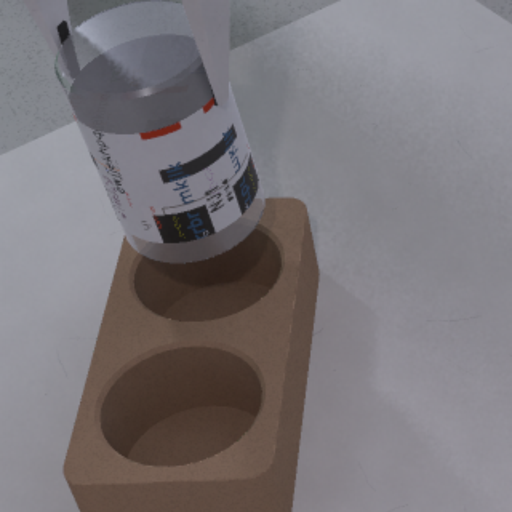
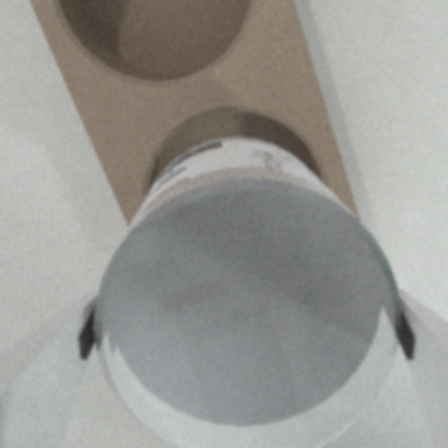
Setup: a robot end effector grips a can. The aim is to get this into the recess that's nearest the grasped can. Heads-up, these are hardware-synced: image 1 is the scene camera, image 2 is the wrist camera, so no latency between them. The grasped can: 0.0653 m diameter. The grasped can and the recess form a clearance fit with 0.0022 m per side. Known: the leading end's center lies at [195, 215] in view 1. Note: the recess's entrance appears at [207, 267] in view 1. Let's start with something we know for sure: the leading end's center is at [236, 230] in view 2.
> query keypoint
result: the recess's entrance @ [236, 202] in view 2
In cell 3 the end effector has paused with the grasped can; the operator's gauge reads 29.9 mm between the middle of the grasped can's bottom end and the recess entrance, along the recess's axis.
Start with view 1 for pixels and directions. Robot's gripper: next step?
Tilt the can's back end 4 degrees right, pivoting on its leading end. Shift the can 2 mm to the near side. Then guide it straight in.

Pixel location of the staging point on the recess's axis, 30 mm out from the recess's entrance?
[193, 218]

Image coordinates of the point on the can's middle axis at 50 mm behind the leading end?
[164, 130]

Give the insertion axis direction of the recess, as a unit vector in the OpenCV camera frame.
[0.04, 0.68, 0.73]

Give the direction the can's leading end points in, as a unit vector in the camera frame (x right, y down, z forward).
[0.10, 0.64, 0.77]

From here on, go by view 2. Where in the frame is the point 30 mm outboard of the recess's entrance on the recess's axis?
[236, 224]

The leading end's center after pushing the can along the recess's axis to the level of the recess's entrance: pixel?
[237, 208]

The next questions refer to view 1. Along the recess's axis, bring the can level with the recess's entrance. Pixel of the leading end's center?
[209, 263]
